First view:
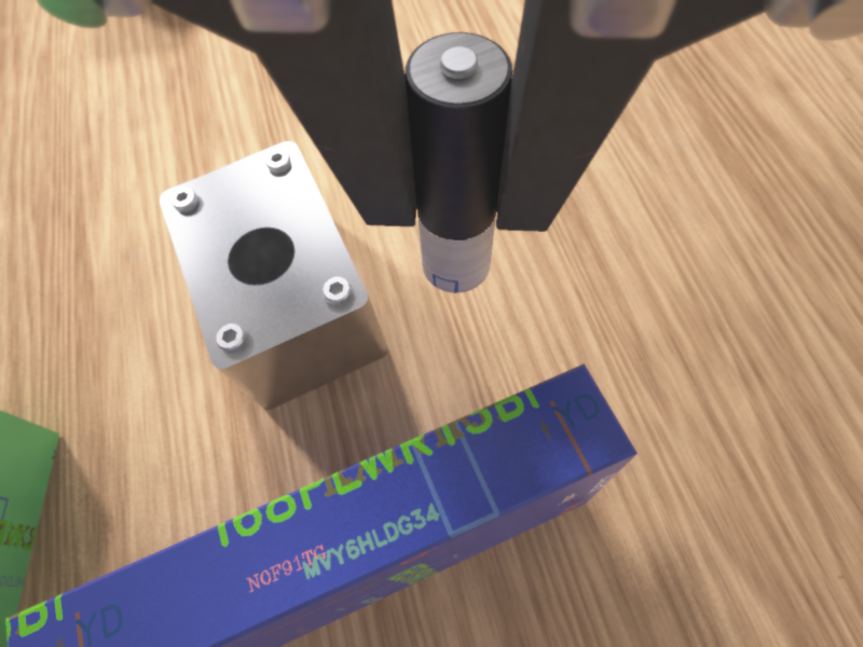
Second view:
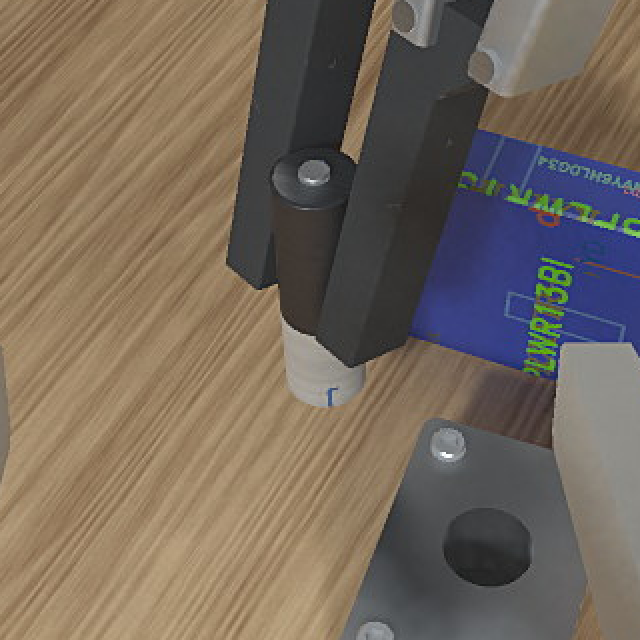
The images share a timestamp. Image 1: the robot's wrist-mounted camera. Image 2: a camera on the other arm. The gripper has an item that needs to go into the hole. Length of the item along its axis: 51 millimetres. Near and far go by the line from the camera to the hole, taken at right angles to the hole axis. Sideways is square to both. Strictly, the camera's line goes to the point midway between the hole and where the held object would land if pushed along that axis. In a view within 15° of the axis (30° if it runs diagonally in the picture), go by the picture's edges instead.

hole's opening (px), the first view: [261, 255]
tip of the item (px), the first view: [456, 264]
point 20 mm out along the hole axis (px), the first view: [224, 199]
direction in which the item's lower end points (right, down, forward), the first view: [0.03, 0.43, 0.90]
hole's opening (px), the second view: [487, 546]
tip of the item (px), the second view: [326, 376]
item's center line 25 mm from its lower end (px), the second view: [320, 283]
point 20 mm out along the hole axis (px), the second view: [498, 481]
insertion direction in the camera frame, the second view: [0.02, 0.61, 0.79]
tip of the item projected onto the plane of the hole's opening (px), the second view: [326, 381]
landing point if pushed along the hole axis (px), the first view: [456, 267]
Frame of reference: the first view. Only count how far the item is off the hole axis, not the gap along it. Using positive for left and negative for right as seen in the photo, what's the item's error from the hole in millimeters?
-38.4 mm
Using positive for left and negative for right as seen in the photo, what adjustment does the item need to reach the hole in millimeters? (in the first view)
+38.4 mm
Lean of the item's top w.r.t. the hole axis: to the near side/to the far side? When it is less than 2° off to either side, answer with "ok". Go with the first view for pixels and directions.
ok
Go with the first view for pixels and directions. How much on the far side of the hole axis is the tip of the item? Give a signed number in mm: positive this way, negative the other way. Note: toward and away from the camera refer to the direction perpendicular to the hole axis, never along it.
-20.3
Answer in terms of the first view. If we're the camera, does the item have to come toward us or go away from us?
away from us
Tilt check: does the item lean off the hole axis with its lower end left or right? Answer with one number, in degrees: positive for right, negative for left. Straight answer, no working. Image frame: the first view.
-3
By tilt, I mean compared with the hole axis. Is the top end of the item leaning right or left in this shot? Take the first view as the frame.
Right.
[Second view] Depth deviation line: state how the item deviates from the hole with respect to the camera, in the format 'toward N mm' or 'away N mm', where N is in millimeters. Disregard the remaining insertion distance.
away 31.6 mm
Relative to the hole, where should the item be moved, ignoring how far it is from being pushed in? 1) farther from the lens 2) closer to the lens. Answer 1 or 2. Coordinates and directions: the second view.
2
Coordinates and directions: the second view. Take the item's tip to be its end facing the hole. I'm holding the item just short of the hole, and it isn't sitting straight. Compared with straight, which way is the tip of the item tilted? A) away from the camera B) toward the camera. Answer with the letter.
B
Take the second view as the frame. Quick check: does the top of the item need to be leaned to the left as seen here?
No.
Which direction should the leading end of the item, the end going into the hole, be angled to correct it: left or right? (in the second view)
left
